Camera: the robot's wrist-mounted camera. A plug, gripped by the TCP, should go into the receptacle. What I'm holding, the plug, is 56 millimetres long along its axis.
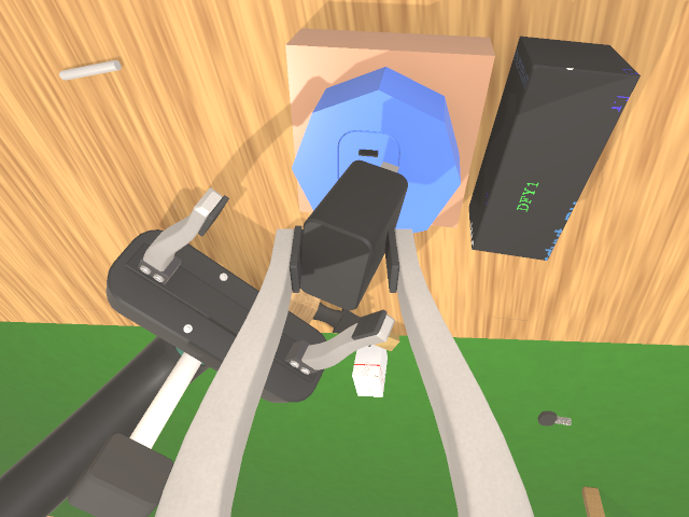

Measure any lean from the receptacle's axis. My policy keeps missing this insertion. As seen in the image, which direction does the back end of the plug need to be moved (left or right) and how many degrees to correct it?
Right, 12 degrees
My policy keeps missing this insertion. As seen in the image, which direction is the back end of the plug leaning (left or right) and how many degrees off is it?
Left, 12 degrees
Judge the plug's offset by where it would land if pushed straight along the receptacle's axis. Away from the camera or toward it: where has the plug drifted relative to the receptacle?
Toward it
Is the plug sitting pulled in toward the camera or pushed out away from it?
Pulled in toward the camera, 1.4 mm.
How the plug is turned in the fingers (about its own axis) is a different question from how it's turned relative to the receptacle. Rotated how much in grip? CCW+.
-9°
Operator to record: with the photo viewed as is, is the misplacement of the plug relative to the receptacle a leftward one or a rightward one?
Rightward
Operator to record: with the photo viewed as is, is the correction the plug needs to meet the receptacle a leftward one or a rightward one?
Leftward
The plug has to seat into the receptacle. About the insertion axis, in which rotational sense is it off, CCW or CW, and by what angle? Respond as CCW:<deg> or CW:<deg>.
CW:9
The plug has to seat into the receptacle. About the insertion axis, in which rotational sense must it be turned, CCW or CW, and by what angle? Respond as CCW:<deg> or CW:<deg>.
CCW:9
